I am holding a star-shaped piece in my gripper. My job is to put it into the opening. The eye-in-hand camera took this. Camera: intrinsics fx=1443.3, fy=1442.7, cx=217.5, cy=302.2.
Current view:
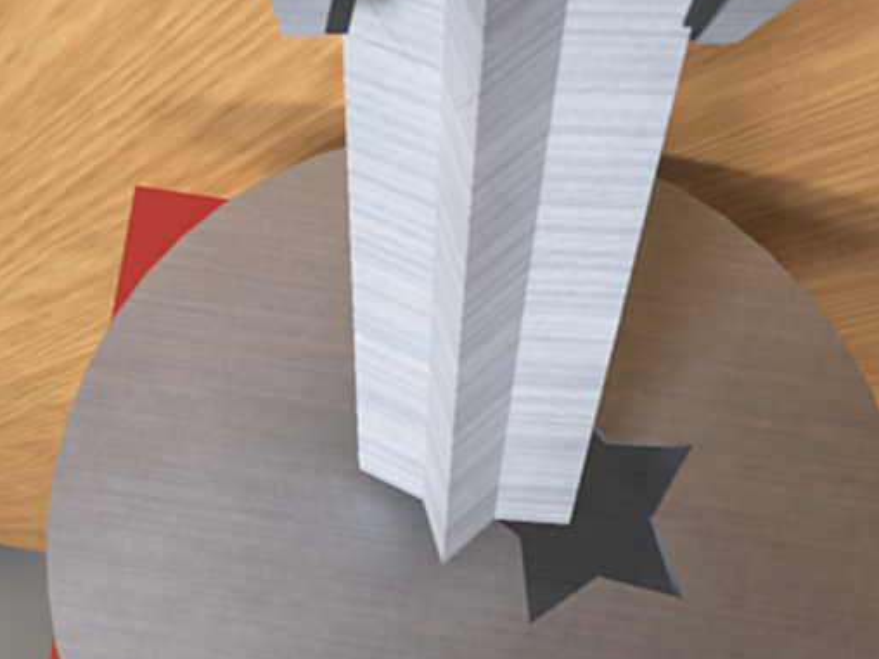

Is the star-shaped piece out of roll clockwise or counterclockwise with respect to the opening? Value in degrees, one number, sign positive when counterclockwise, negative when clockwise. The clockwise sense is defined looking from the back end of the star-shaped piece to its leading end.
+8
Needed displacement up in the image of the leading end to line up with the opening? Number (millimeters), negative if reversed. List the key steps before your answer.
Leading end at [470, 465], opening at [581, 504]
Gap along the axis ≈ 5.8 mm
Pushed straight in, it lands at [463, 471]
Its miss has a component of 33.0 px up in the image
Scale that way ≈ 6.24 px/mm
Offset = 33.0 / 6.24 = 5.3 mm
=> -5.3
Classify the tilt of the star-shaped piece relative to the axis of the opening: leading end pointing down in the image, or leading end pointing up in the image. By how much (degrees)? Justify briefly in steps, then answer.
Leading end at [470, 465]
50 mm back along its center line: [488, 289]
If it were straight, that would be at [546, 402]
The difference has a component of 118.5 px up in the image
At about 7.75 px/mm, that's 118.5 / 7.75 = 15.3 mm
Its back end leans asin(15.3 / 50) = 18° that way, so its leading end points down in the image
=> Down, 18°
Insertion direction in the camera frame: [-0.02, 0.26, 0.96]
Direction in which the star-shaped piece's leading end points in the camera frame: [0.10, 0.55, 0.83]
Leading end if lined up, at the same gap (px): [591, 499]
